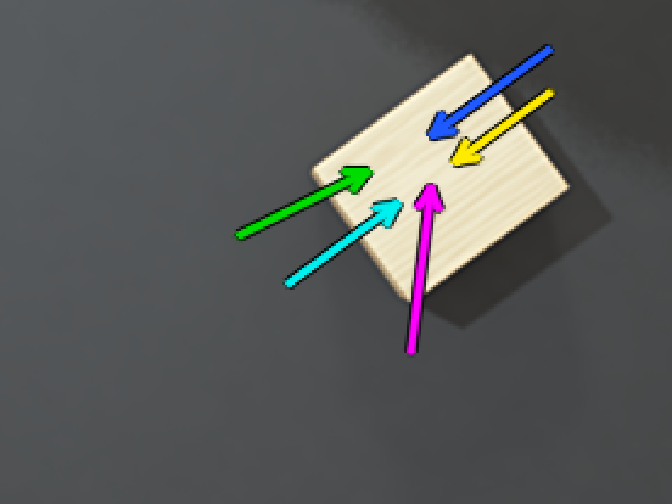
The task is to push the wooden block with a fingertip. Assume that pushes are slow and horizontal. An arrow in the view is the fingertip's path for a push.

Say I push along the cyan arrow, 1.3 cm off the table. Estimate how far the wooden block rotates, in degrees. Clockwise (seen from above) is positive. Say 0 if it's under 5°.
0
